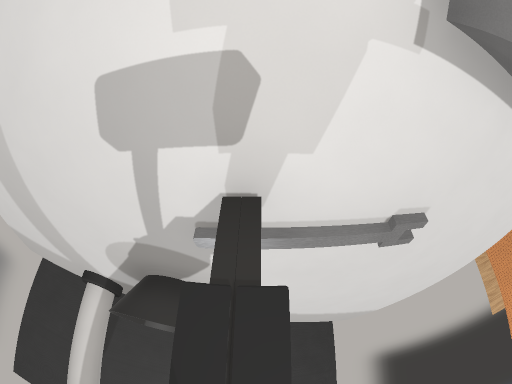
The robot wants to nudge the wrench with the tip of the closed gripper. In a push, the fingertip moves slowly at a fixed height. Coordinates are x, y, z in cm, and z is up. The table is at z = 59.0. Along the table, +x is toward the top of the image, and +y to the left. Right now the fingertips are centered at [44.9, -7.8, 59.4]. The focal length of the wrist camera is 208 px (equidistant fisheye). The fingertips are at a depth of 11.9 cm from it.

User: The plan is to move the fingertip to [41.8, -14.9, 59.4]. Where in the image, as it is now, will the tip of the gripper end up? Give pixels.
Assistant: [343, 234]

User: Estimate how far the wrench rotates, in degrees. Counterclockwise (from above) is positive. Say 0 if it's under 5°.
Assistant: 0
